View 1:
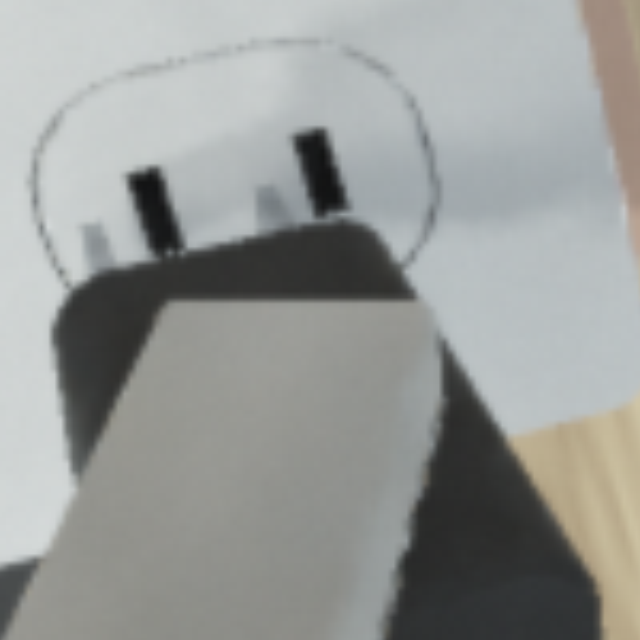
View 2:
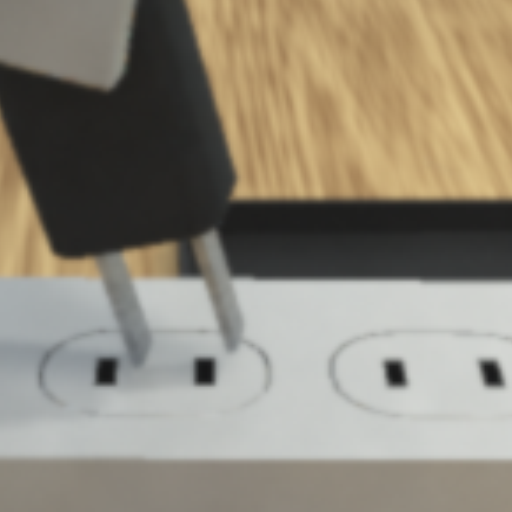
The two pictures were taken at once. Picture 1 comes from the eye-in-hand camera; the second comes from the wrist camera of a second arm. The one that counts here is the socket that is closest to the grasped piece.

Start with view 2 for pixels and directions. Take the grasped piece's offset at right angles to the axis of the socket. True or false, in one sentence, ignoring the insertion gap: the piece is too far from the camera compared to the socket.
True, it is too far from the camera.
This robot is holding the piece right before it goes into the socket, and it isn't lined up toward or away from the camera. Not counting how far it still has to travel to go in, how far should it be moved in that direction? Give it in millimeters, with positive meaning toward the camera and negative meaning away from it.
+1.4 mm
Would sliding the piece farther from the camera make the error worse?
Yes
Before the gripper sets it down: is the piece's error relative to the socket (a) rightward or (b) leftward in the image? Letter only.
a
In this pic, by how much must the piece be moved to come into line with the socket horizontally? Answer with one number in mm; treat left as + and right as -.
+4.5 mm
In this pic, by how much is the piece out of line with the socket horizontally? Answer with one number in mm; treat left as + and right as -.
-4.5 mm
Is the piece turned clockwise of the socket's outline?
Yes.
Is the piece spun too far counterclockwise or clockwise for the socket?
Clockwise
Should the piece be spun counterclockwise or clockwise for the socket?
Counterclockwise
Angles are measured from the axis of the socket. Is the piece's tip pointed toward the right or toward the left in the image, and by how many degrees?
Toward the right, 16°
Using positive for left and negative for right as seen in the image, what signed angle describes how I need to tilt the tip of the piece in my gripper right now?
16°
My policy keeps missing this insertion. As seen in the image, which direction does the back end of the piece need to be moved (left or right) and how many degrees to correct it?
Right, 16 degrees
